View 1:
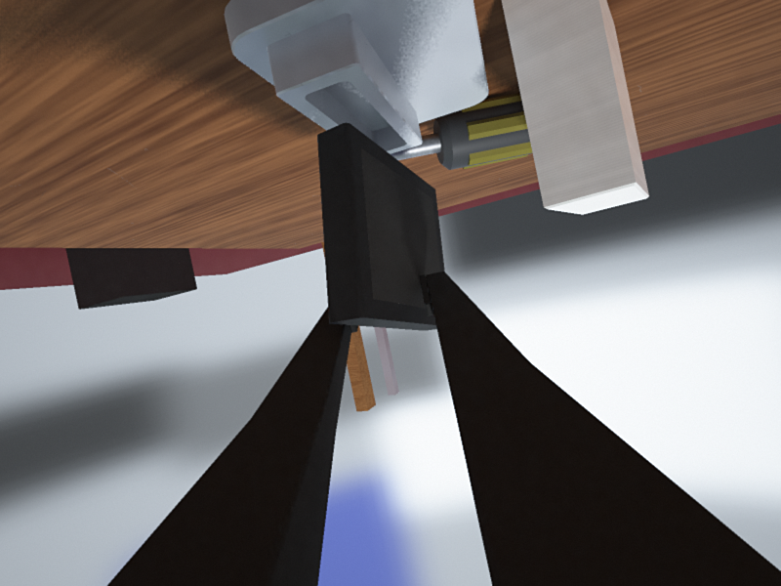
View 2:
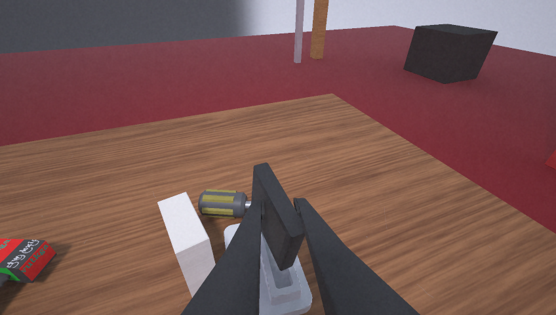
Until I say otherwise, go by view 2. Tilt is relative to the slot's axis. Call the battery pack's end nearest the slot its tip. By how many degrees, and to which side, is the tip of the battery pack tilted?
6° to the left

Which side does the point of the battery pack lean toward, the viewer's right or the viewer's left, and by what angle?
The viewer's left, 6°

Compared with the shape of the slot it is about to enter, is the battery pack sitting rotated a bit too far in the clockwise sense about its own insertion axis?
No

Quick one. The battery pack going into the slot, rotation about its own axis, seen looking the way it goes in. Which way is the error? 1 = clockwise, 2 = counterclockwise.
2

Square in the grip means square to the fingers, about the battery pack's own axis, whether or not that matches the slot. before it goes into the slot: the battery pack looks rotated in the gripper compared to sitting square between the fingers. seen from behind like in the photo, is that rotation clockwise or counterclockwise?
counterclockwise

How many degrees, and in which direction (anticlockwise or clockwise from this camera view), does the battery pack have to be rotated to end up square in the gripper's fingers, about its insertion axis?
23°, clockwise

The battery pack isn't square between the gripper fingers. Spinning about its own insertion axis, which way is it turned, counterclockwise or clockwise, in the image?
counterclockwise

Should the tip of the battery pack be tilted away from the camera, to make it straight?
No

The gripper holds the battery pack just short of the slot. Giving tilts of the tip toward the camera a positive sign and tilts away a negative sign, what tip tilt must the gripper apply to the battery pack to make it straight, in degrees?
+11°

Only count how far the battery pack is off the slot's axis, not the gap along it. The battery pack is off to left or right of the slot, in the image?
Left

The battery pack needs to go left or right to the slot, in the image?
Right

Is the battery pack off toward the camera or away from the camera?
away from the camera

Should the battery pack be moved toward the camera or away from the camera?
toward the camera
